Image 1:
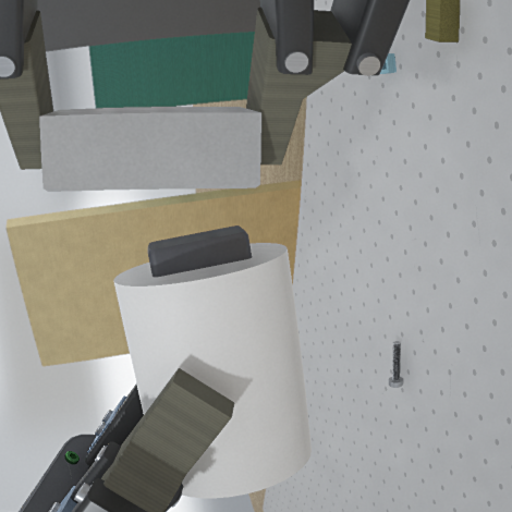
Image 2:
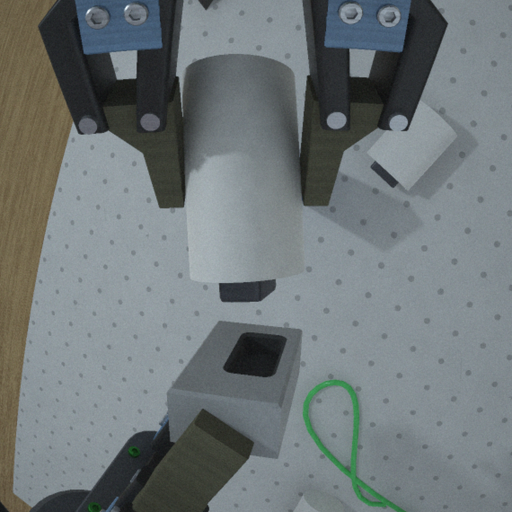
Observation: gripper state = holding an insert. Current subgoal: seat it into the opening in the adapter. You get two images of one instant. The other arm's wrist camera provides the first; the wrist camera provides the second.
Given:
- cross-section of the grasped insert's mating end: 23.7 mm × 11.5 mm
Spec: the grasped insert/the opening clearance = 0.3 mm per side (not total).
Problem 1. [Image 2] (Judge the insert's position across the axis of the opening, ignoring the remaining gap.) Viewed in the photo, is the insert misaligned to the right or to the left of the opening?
Left
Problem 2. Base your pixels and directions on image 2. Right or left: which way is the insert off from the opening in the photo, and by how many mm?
Left, 2.4 mm
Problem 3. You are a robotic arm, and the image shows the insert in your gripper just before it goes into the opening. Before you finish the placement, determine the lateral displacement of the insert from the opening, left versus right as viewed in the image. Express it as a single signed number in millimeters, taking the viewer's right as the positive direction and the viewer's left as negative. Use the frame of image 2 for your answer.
-2.4 mm
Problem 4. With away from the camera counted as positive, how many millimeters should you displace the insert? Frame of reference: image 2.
-8.4 mm
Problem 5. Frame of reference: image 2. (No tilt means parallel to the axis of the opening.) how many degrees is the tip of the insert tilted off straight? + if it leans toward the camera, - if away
+11°
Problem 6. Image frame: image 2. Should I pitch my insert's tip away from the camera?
Yes.
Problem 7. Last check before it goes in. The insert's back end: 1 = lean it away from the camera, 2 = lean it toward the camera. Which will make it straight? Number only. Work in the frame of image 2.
2
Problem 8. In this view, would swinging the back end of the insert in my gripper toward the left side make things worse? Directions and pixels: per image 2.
Yes
